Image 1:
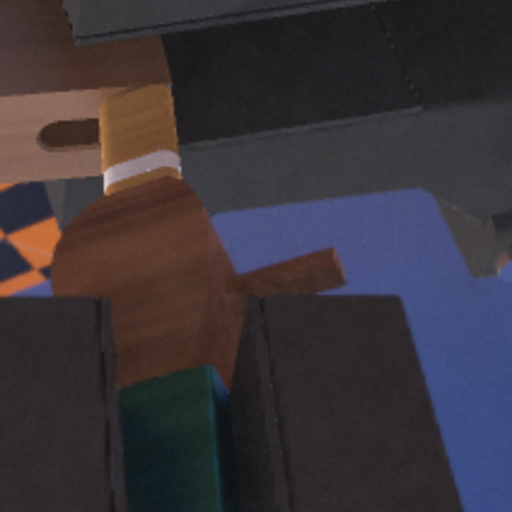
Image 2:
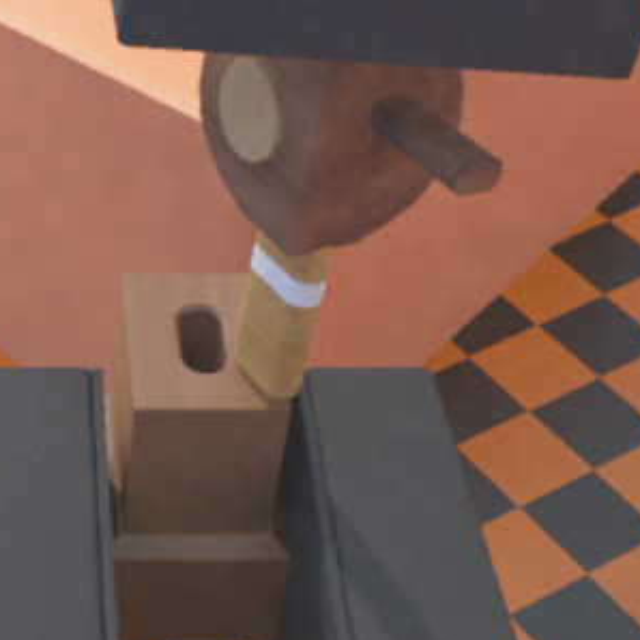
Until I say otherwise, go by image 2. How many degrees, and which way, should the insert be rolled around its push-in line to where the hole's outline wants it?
25.1° clockwise.

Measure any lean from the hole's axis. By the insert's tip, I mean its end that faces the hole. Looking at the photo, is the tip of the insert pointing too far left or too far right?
It's pointing too far left.

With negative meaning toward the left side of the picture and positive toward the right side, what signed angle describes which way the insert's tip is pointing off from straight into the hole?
-2.8°

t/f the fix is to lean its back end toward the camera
true

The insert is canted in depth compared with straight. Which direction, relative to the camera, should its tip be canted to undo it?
Away from the camera

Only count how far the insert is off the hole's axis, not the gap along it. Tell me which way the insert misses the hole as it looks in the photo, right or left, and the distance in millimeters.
Right, 4 millimeters

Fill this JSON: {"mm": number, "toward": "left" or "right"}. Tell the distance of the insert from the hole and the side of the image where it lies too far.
{"mm": 4, "toward": "right"}

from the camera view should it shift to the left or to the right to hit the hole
to the left

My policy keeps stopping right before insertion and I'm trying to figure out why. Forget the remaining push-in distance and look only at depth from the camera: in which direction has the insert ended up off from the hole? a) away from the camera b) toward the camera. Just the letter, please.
b

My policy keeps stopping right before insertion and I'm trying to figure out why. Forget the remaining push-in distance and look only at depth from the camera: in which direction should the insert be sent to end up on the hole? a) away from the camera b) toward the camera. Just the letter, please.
a
